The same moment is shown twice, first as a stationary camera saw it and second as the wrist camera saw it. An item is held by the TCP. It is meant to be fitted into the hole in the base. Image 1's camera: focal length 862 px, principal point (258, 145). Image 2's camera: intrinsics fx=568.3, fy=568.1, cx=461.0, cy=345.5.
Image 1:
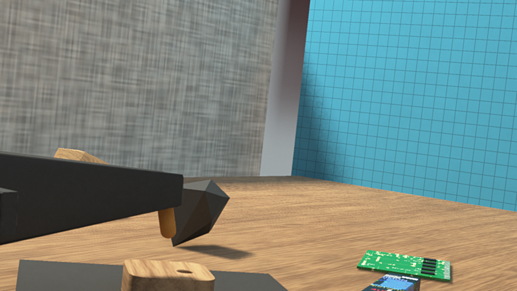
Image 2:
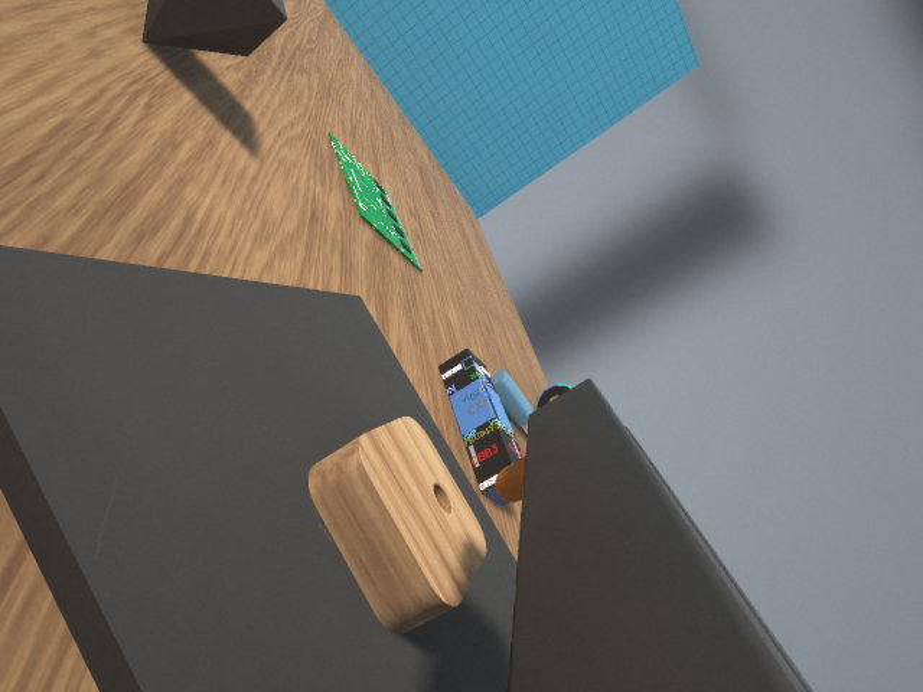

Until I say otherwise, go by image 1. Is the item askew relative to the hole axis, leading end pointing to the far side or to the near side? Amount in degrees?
Near side, 1 degree
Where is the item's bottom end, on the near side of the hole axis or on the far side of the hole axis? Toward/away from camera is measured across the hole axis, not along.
Near side
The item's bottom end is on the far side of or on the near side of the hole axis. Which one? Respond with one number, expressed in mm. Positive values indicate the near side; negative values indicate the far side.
5.4
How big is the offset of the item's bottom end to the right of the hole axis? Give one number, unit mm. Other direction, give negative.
-9.1
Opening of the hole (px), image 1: (185, 271)
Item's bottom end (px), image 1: (169, 238)
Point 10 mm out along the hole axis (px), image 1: (187, 250)
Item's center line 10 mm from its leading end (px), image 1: (166, 217)
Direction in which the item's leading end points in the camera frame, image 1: [0.13, 0.99, 0.04]
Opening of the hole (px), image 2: (443, 498)
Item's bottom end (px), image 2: (499, 492)
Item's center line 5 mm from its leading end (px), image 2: (516, 481)
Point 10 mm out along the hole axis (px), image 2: (477, 478)
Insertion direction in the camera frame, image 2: [-0.82, 0.52, 0.22]
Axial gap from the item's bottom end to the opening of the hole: 16.1 mm
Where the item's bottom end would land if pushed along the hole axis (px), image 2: (440, 525)
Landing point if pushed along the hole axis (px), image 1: (165, 272)
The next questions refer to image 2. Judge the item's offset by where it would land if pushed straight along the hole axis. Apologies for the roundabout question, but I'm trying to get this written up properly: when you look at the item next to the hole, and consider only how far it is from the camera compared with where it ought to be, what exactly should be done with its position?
Move it farther from the camera
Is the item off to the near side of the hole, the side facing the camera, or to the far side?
near
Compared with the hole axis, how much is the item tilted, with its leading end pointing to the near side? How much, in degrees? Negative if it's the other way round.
-13
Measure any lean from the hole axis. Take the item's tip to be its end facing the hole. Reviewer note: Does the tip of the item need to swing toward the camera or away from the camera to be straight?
The tip needs to swing 13° toward the camera.
